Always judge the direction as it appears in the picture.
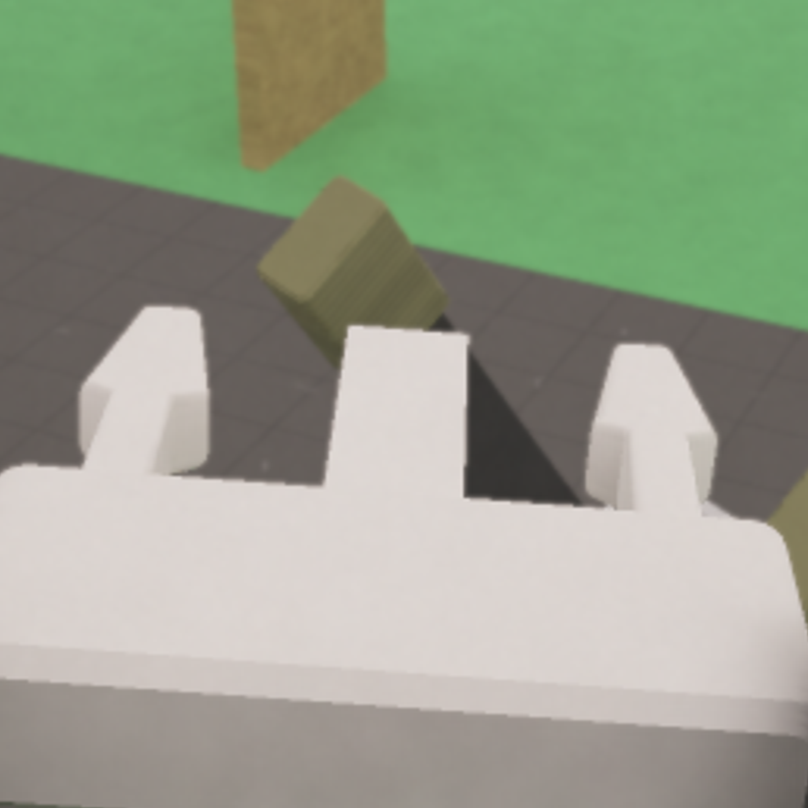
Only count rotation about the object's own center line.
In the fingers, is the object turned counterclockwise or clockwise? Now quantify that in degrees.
4.5° clockwise
